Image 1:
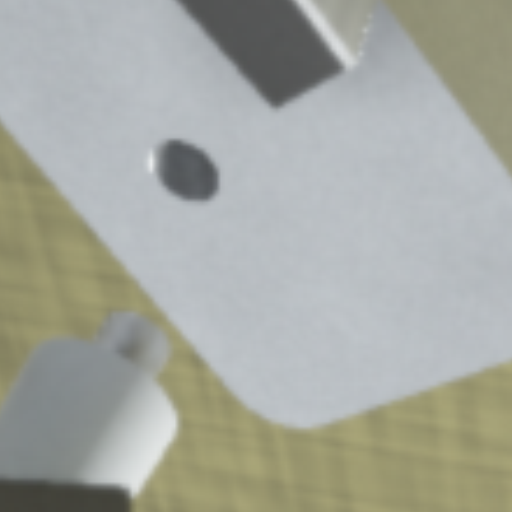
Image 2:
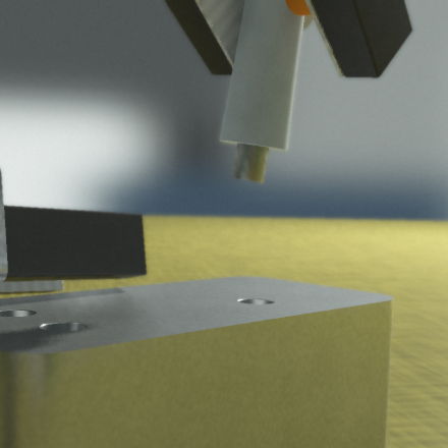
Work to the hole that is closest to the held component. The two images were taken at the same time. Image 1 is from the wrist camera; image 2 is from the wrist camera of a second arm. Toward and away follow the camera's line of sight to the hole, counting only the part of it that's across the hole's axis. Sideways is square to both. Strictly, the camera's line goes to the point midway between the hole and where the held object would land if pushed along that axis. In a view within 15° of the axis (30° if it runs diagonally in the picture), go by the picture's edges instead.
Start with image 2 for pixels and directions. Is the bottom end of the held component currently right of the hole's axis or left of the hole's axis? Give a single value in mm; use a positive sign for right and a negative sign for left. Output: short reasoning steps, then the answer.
Tip at (247, 180), hole at (256, 301)
Gap along the axis ≈ 19.1 mm
Pushed straight in, it lands at (243, 296)
Its miss has a component of 12.4 px left
Scale that way ≈ 6.17 px/mm
Offset = 12.4 / 6.17 = 2.0 mm
Answer: -2.0
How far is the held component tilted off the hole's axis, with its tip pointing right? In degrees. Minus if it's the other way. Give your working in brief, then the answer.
Tip at (247, 180)
20 mm back along its center line: (267, 56)
If it were straight, that would be at (251, 55)
The difference has a component of 15.3 px right
At about 6.24 px/mm, that's 15.3 / 6.24 = 2.5 mm
Its back end leans asin(2.5 / 20) = 7° that way, so its tip points left
Answer: -7
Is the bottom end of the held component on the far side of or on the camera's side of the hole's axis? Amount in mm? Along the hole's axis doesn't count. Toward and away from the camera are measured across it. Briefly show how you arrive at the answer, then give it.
Image 2: tip at (247, 180), hole at (256, 301)
Image 1: tip at (137, 335), hole at (184, 171)
Let g be the gap along the axis, d the offset away from image 2's camera, and s the offset to the right in image 2
s ≈ -2.0 mm
In image 2 it looks 19.6 mm out along the axis: 0.99 g + 0.15 d = 19.6
In image 1 it looks 3.9 mm across the axis (right is positive): 0.93 d + 0.37 s = 3.9
Solving: g = 19.0 mm, d = 5.0 mm
Answer: 5.0 mm to the far side
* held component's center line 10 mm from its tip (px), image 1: (73, 441)
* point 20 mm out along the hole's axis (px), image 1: (67, 338)
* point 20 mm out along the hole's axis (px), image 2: (260, 174)
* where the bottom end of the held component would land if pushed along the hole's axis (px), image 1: (246, 174)
